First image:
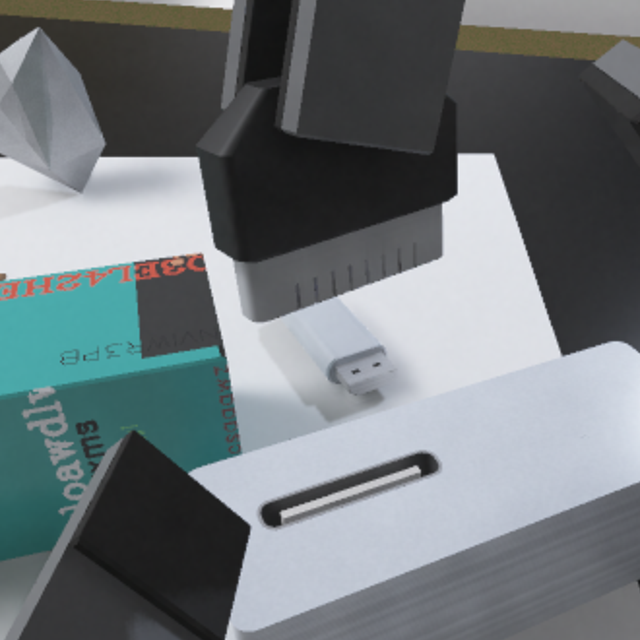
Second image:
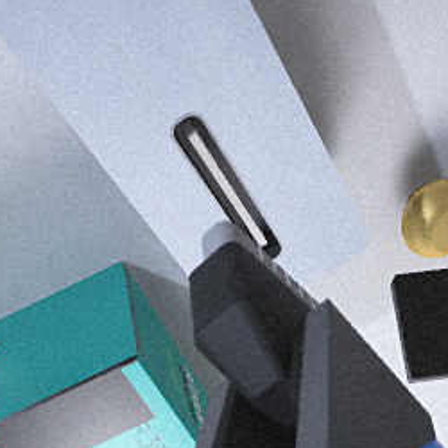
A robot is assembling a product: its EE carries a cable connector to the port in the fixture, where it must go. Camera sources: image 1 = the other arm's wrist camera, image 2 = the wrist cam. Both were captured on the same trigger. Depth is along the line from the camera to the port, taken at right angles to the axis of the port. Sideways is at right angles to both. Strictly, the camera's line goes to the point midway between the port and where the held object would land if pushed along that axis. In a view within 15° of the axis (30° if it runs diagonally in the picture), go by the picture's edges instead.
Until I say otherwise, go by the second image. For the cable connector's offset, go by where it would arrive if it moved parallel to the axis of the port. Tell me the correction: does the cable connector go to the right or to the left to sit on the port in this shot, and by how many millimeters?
To the left, 0.8 millimeters

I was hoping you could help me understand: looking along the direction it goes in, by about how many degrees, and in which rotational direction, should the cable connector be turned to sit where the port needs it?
12° clockwise

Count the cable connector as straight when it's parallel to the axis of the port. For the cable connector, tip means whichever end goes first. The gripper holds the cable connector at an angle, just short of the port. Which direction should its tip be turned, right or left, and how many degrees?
Left, 6 degrees

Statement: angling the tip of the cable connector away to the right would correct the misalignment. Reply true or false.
false

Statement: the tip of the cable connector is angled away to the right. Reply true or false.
true
